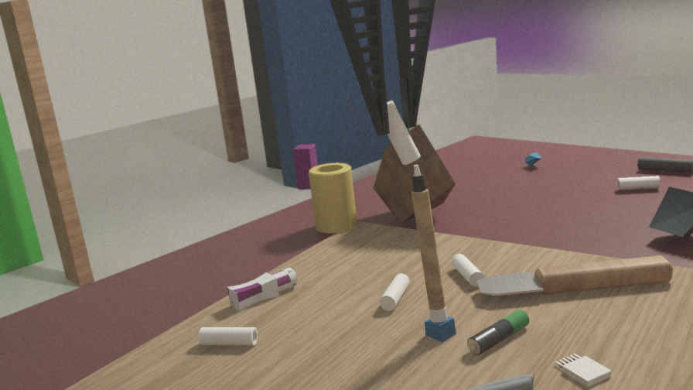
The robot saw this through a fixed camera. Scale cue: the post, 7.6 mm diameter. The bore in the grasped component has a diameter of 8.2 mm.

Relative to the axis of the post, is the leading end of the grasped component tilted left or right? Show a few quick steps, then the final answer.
Leading end at (411, 160)
20 mm back along its center line: (395, 129)
If it were straight, that would be at (406, 125)
The difference has a component of 11.1 px left
At about 1.81 px/mm, that's 11.1 / 1.81 = 6.1 mm
Its rear end leans asin(6.1 / 20) = 18° that way, so its leading end points right
=> Right
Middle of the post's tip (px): (415, 165)
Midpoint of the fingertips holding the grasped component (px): (396, 130)
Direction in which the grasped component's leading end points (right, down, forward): [0.47, 0.86, 0.21]
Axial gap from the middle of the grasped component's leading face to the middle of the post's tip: 3.5 mm
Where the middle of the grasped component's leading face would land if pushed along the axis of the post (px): (412, 166)
